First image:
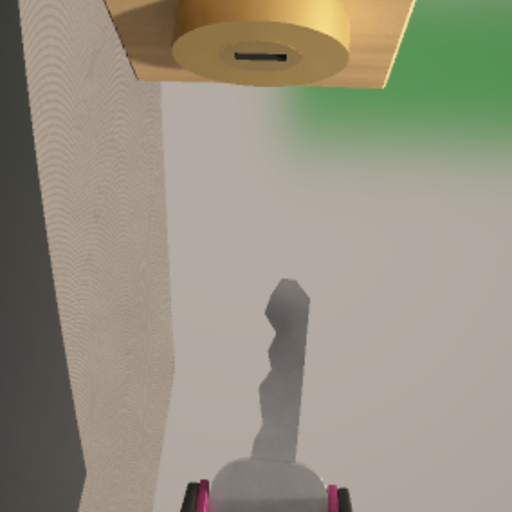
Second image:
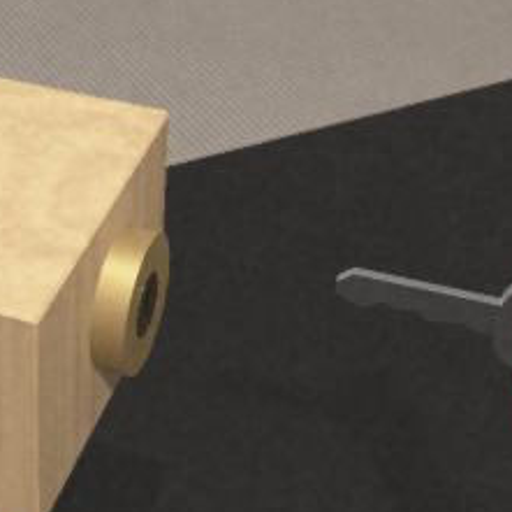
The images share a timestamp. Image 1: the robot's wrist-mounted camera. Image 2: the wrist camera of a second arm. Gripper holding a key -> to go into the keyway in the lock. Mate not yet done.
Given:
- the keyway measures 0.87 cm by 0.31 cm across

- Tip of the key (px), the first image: [288, 279]
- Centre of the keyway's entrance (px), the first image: [260, 56]
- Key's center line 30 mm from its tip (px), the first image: [273, 452]
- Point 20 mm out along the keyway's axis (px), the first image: [255, 172]
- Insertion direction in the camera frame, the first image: [0.04, -0.97, 0.23]
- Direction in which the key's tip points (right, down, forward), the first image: [0.09, -0.98, 0.15]
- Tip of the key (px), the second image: [336, 283]
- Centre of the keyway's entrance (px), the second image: [147, 304]
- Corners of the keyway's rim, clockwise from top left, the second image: [150, 283], [149, 316], [144, 325], [145, 292]
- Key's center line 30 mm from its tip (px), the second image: [489, 316]
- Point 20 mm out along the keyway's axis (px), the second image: [242, 327]
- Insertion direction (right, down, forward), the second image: [-0.93, -0.19, 0.32]
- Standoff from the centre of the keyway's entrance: 35 mm
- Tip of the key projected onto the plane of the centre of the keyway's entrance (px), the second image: [168, 244]
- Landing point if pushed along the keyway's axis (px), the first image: [294, 84]
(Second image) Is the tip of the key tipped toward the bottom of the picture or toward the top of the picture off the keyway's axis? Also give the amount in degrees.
Down, 1 deg
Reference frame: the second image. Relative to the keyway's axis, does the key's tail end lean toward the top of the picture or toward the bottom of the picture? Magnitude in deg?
Up, 1 deg
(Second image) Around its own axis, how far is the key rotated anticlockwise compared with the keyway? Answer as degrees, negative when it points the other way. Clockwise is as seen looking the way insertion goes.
0
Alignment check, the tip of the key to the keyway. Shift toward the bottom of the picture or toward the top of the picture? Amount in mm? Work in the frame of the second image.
Down, 13 mm
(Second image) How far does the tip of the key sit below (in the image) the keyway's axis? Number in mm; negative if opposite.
-13
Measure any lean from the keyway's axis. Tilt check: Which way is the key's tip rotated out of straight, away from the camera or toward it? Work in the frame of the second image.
The tip is rotated 6° toward the camera.
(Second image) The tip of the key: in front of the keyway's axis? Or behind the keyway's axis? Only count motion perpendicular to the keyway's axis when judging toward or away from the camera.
Behind
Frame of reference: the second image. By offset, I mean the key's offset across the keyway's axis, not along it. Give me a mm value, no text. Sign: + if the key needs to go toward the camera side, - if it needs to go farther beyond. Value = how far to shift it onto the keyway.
7
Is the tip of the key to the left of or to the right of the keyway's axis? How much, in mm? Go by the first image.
Right, 6 mm
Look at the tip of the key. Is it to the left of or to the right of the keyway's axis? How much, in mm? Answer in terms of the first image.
Right, 6 mm
